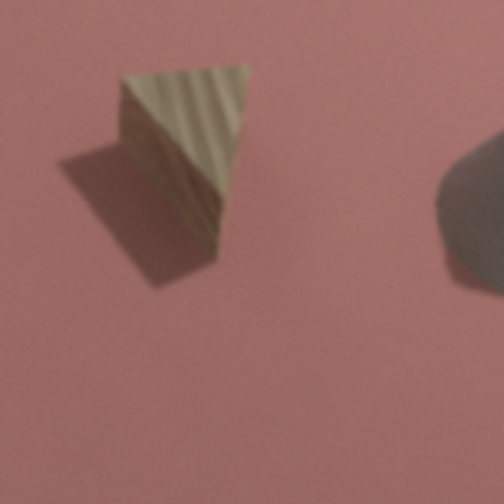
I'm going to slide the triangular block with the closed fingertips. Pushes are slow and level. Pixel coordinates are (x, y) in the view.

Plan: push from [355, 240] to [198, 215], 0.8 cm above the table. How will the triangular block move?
It slides, and turns clockwise by about 30° (seen from above).
